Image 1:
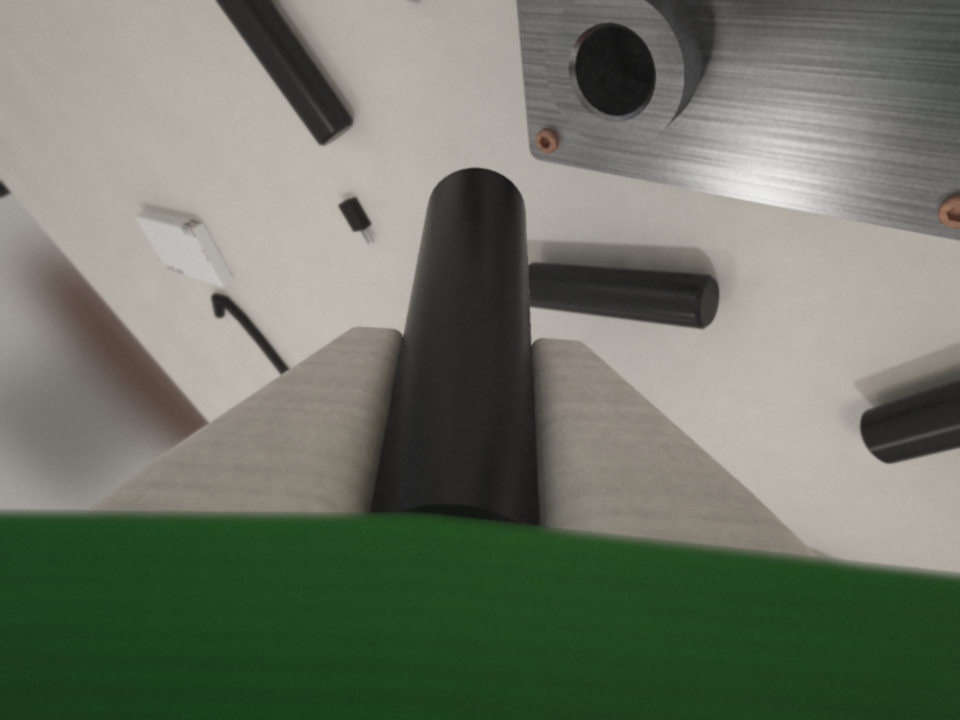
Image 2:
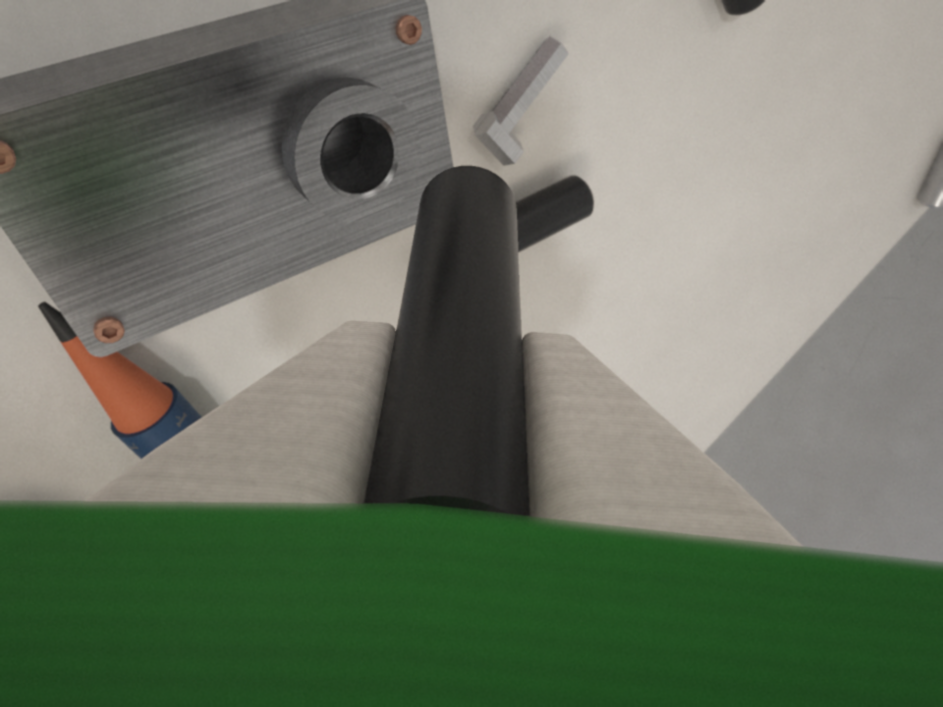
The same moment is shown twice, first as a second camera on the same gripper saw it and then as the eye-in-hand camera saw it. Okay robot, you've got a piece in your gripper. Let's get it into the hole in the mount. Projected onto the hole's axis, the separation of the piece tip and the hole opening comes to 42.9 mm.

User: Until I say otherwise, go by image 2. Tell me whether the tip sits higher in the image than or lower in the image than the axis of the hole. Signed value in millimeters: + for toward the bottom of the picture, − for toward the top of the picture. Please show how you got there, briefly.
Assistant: Tip at (468, 207), hole at (361, 157)
Gap along the axis ≈ 42.9 mm
Pushed straight in, it lands at (355, 136)
Its miss has a component of 22.4 px toward the top of the picture
Scale that way ≈ 4.96 px/mm
Offset = 22.4 / 4.96 = 4.5 mm
Answer: -4.5
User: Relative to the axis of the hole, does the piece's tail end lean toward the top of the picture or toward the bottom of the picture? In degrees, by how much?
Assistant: Down, 6°
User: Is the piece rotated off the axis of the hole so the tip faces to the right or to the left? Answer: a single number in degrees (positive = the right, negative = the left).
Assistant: +34
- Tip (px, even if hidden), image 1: (476, 210)
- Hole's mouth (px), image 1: (610, 74)
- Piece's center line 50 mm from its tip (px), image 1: (458, 473)
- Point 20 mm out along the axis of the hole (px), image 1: (553, 119)
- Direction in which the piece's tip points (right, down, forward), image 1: [0.03, -0.67, 0.74]
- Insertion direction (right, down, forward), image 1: [0.58, -0.61, 0.53]
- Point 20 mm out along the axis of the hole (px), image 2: (405, 188)
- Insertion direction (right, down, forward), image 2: [-0.53, -0.50, 0.69]
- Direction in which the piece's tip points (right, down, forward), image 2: [0.03, -0.67, 0.74]
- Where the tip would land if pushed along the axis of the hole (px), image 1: (610, 99)
